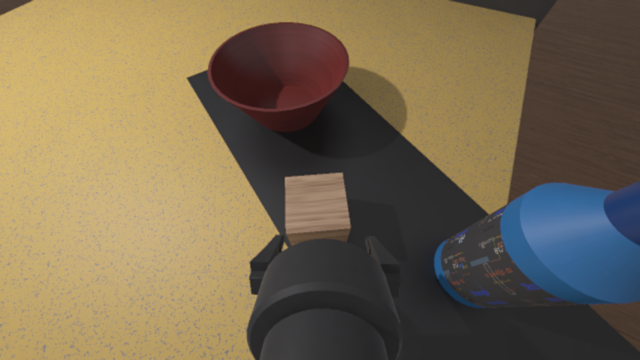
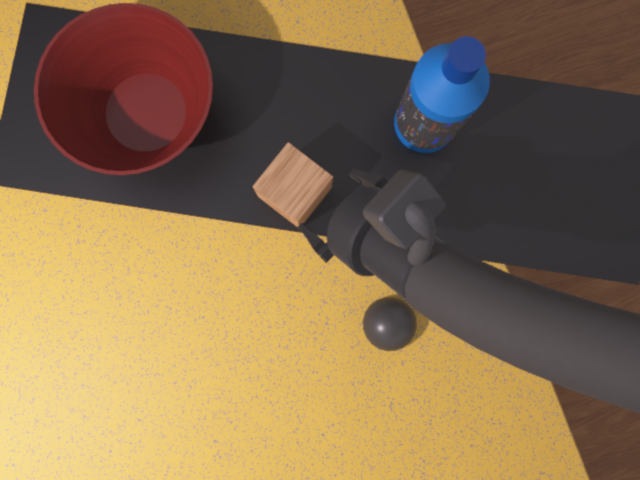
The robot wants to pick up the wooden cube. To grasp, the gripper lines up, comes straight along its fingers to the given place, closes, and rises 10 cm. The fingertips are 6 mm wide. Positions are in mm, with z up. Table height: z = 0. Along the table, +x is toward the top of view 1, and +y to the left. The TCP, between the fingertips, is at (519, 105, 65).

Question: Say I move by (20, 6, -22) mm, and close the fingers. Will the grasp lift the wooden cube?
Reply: Yes.
